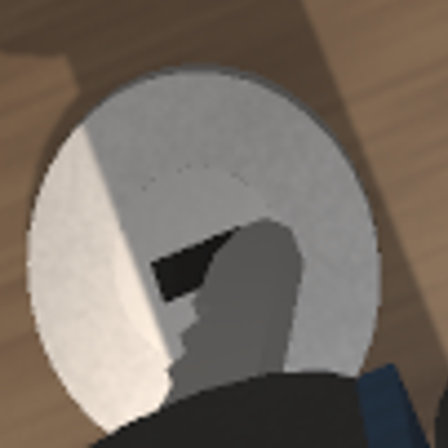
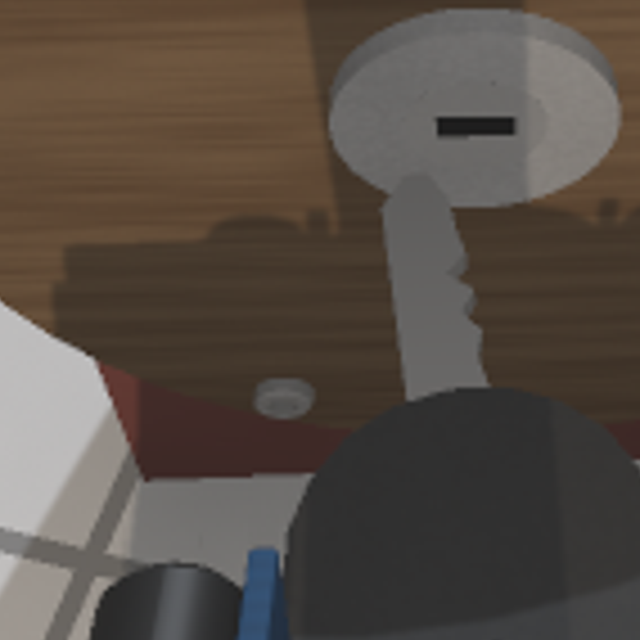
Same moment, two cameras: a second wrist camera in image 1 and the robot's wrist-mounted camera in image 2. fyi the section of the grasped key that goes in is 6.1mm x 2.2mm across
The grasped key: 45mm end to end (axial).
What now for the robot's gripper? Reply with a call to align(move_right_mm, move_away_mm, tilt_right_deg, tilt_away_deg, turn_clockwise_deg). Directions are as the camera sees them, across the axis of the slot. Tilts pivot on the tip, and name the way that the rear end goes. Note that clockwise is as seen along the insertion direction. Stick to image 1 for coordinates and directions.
align(-3.5, 3.8, 4, -8, 0)
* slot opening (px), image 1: (201,264)
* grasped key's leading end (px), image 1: (259,239)
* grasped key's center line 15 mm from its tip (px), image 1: (225,367)
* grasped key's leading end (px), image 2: (416,182)
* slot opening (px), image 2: (476,126)
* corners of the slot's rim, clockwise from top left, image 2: (435,117), (516,115), (515,135), (436,137)
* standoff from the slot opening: 4.5 mm
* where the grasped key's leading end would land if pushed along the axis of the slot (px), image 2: (416,137)
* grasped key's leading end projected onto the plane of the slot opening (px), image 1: (261,216)

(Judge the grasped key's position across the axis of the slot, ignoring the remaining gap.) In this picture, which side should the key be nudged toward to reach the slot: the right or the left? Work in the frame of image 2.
It should be nudged toward the right.

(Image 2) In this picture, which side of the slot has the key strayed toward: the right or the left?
It has strayed toward the left.

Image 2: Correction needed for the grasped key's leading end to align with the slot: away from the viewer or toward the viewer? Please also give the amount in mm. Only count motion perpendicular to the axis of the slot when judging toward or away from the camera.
1.4 mm toward

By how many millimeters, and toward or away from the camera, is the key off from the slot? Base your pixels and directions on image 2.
1.4 mm away from the camera.
